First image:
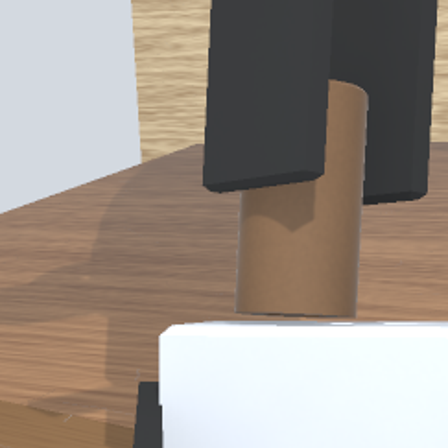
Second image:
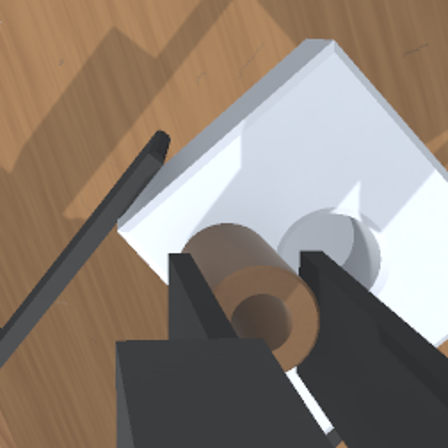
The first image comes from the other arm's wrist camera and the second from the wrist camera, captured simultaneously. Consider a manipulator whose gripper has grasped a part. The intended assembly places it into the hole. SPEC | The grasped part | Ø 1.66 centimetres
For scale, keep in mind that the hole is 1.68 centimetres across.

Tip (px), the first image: (294, 315)
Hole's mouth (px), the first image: (377, 323)
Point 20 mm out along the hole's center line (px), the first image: (380, 187)
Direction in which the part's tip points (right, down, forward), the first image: [-0.05, 1.00, 0.04]
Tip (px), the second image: (225, 270)
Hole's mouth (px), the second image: (332, 263)
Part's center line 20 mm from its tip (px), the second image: (247, 303)
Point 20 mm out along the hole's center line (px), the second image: (361, 295)
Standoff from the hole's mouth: 1.3 mm
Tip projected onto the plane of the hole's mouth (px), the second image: (224, 269)
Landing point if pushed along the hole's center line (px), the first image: (294, 324)
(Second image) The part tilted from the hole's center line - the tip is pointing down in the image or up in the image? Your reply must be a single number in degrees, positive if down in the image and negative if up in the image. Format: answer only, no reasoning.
0
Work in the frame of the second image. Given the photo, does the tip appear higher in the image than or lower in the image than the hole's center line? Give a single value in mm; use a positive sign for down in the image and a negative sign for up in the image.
1.2
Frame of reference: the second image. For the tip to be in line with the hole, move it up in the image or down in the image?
Up
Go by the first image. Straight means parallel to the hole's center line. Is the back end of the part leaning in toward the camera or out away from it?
away
